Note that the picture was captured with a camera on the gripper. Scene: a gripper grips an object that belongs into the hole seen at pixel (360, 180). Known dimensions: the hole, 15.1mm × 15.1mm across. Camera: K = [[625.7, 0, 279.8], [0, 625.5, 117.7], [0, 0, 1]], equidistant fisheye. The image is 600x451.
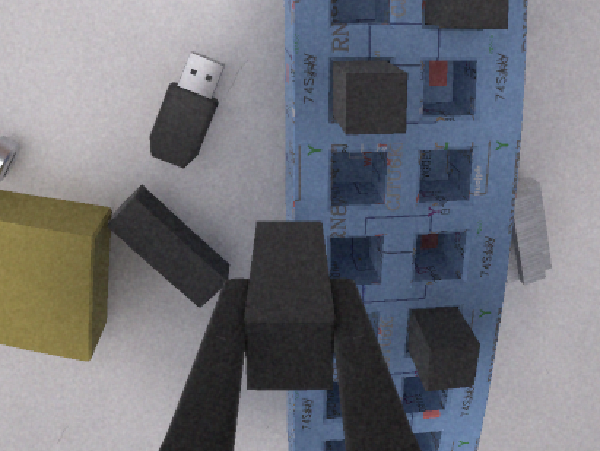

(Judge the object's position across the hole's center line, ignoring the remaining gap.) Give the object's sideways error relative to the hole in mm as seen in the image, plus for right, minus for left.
-21.9 mm
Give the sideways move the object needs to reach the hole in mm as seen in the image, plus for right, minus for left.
+21.9 mm
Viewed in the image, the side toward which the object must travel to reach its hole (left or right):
Right
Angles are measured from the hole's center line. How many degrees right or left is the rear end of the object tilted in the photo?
3° left.
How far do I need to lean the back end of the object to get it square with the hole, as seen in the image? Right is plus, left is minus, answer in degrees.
3°
